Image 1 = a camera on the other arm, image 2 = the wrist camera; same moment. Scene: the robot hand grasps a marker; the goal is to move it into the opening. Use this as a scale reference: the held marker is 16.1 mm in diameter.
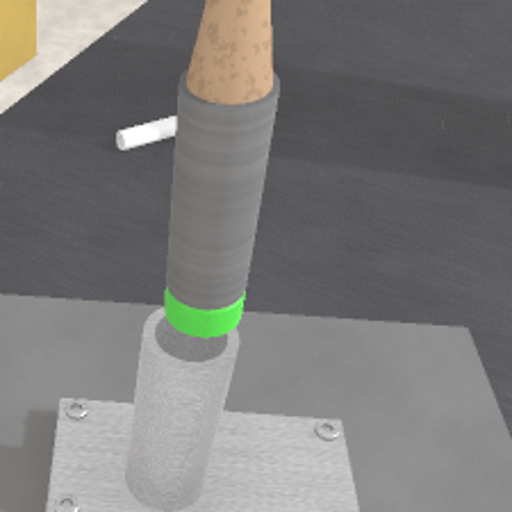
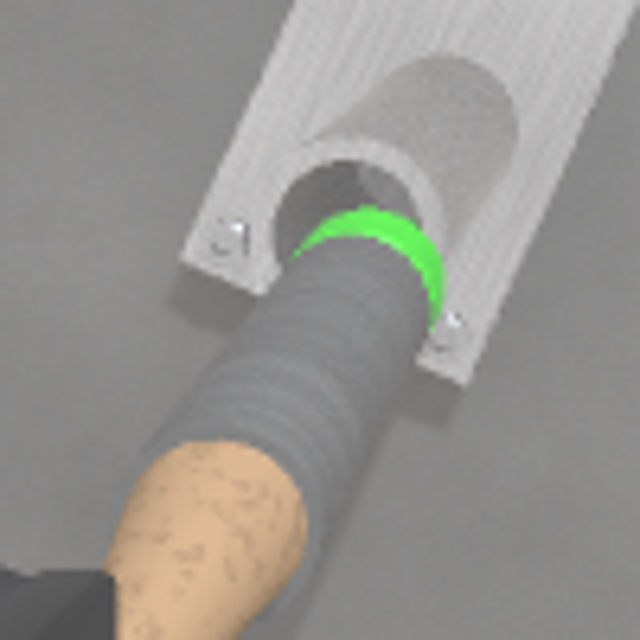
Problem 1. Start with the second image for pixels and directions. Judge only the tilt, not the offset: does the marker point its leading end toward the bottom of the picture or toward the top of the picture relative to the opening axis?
up

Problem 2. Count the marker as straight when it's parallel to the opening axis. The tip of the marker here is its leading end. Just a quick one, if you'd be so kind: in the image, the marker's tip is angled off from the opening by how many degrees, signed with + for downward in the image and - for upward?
-4°

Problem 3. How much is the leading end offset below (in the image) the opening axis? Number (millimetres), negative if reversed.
1.7

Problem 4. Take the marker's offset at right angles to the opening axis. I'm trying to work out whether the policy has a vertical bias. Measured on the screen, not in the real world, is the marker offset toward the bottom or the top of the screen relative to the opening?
Bottom
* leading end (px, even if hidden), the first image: (202, 313)
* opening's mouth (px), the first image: (191, 335)
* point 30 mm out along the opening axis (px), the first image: (211, 229)
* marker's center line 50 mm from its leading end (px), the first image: (227, 97)
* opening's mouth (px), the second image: (347, 234)
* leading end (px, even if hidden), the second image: (370, 281)
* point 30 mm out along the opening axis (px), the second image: (271, 316)
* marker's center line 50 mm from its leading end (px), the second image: (226, 511)
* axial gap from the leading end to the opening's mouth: 12.3 mm
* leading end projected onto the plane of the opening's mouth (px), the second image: (395, 249)
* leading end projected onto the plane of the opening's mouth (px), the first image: (194, 353)

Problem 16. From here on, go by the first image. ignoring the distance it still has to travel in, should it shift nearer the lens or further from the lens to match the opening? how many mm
further from the lens, 5.4 mm

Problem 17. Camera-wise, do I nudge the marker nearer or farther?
farther
